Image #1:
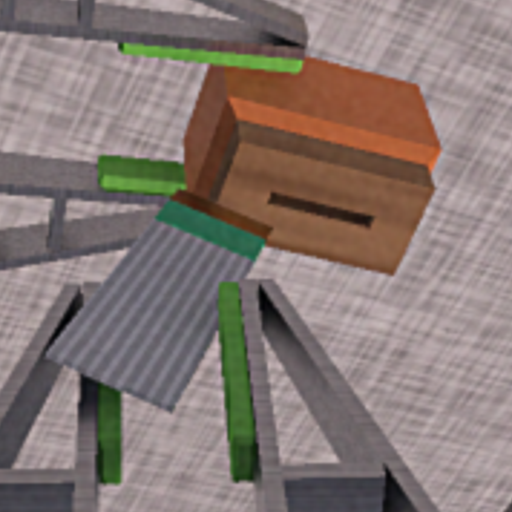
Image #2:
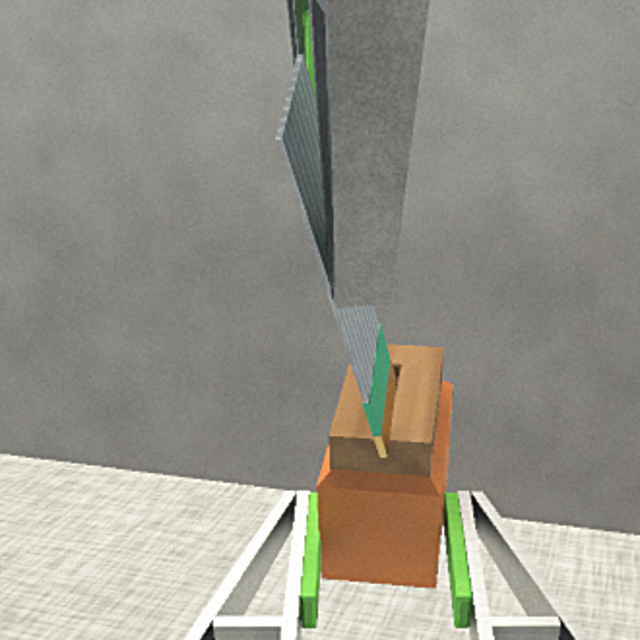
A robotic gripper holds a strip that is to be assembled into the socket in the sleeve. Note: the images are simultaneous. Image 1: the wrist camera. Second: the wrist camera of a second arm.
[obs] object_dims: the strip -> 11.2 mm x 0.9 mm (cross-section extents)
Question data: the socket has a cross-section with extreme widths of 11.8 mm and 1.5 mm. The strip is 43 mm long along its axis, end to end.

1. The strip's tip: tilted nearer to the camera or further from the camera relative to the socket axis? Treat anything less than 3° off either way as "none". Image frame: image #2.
Further
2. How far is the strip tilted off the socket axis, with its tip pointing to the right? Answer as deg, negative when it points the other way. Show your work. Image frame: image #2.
Tip at (388, 417)
30 mm back along its center line: (328, 221)
If it were straight, that would be at (390, 164)
The difference has a component of 59.4 px to the left
At about 10.59 px/mm, that's 59.4 / 10.59 = 5.6 mm
Its back end leans asin(5.6 / 30) = 11° that way, so its tip points to the right
=> 11
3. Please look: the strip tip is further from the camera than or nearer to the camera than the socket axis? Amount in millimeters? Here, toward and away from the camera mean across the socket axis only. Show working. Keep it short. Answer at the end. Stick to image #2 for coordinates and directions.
Image #2: tip at (388, 417), socket at (390, 388)
Image #1: tip at (224, 211), socket at (319, 211)
Let g be the gap along the axis, d the offset away from image #2's camera, and s the offset to the right in image #2
s ≈ -0.2 mm
In image #2 it looks -3.4 mm out along the axis: 0.84 g + 0.54 d = -3.4
In image #1 it looks -10.0 mm across the axis (right is positive): 0.92 d - 0.4 s = -10.0
Solving: g = 3.0 mm, d = -11.0 mm
=> Nearer, 11.0 mm
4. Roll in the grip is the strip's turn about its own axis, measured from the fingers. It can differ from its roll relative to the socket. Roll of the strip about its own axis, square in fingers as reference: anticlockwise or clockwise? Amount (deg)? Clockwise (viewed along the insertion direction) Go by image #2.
Clockwise, 20°
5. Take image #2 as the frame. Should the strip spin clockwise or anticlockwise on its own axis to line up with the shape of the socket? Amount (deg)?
Anticlockwise, 1°
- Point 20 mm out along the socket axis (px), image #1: (343, 323)
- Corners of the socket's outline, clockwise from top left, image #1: (271, 193), (372, 217), (367, 228), (267, 204)
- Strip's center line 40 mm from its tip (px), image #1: (120, 365)
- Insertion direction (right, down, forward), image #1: [0.00, -0.56, 0.83]
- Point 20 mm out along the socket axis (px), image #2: (391, 242)
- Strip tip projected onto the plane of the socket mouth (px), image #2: (388, 438)
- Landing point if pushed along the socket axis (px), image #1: (222, 196)
